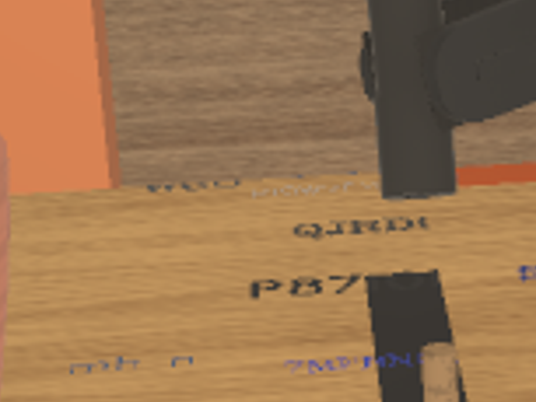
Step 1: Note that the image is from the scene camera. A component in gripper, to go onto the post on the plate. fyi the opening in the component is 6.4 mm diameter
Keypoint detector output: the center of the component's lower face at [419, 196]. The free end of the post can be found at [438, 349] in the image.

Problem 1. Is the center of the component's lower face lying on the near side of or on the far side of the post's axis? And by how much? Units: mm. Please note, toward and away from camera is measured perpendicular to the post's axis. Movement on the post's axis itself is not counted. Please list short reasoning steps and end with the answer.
Bottom at [419, 196], post at [438, 349]
Gap along the axis ≈ 26.8 mm
Pushed straight on, it lands at [426, 343]
Its miss has a component of 6.4 px to the far side
Scale that way ≈ 2.32 px/mm
Offset = 6.4 / 2.32 = 2.8 mm
So: 2.8 mm to the far side
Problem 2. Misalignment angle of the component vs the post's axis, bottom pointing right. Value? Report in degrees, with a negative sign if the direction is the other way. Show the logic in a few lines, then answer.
Bottom at [419, 196]
30 mm back along its center line: [405, 17]
If it were straight, that would be at [411, 20]
The difference has a component of 6.4 px left
At about 6.11 px/mm, that's 6.4 / 6.11 = 1.0 mm
Its top leans asin(1.0 / 30) = 2° that way, so its bottom points right
So: 2
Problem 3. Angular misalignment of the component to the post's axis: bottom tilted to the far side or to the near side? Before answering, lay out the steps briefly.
If it were straight, the component would be seen about 71° from end-on
It's seen about 95° from end-on
Its top leans 95 - 71 = 24° to the far side, so its bottom points to the near side
So: near side
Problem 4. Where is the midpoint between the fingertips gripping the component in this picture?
[399, 83]
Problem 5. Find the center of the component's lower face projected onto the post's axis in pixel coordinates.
[432, 201]
